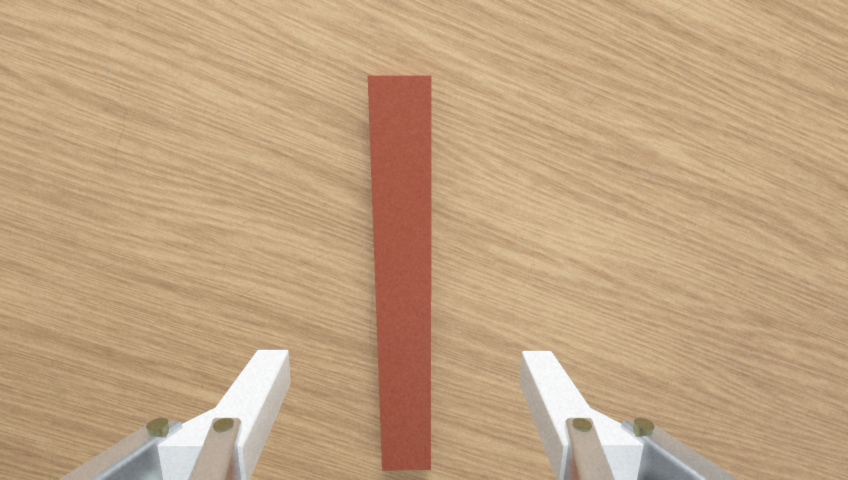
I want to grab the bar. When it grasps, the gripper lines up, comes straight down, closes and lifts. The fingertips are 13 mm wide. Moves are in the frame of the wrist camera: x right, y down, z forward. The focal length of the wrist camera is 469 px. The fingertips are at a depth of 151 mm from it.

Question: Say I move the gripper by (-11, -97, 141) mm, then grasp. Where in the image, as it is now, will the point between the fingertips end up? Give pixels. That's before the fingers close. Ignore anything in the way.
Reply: (397, 150)

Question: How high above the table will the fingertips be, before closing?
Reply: 3 mm

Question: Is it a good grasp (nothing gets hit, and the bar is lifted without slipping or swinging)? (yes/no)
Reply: yes

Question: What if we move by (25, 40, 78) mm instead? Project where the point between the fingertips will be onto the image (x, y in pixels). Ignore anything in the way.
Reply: (462, 407)

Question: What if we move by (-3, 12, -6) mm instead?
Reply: (394, 411)
